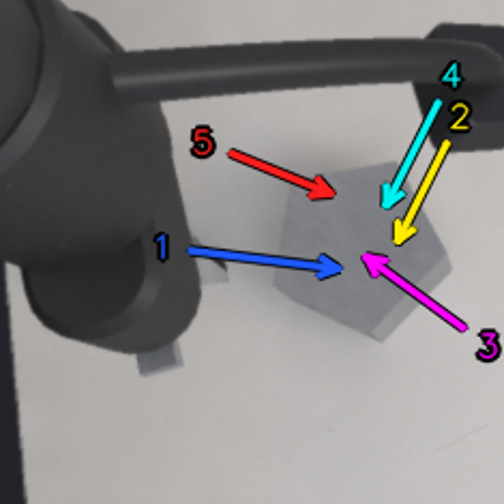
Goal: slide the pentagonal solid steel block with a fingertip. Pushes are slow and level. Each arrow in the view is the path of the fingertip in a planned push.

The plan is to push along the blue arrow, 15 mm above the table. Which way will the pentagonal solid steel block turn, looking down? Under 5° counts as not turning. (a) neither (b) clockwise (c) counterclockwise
c
